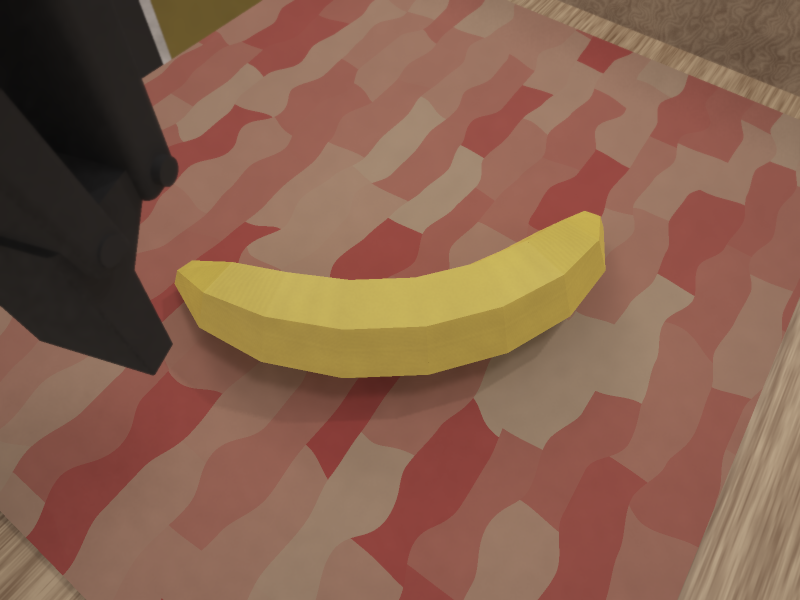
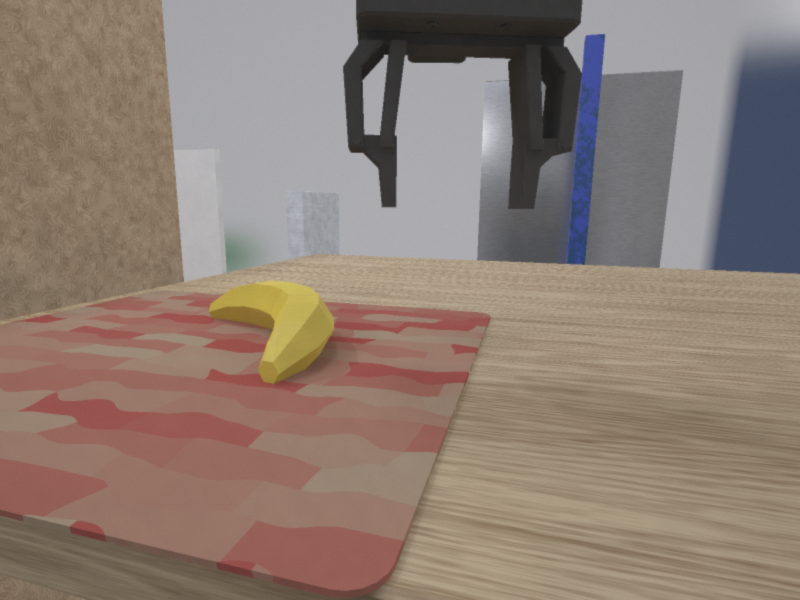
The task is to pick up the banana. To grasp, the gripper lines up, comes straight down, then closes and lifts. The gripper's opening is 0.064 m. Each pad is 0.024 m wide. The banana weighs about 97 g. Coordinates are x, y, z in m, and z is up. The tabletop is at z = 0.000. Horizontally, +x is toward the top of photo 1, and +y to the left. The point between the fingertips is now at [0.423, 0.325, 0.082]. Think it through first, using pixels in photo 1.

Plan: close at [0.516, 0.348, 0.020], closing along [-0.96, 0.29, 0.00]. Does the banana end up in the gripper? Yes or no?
Open fingertips: [78, 349] and [181, 196]
Their height above the table: 0.020 m
Way in: clear.
Between the pads: nothing. They close 0.008 m short of it.
Answer: No
